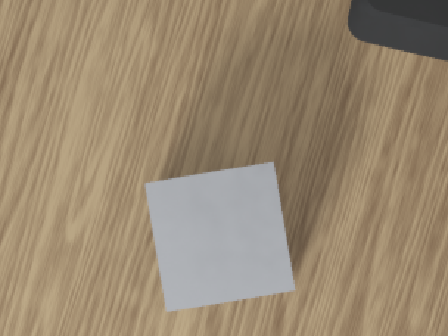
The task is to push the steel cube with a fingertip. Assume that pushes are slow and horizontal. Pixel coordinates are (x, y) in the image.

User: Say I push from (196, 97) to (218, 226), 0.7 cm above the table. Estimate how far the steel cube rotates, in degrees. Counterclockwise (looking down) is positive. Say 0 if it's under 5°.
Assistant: 0
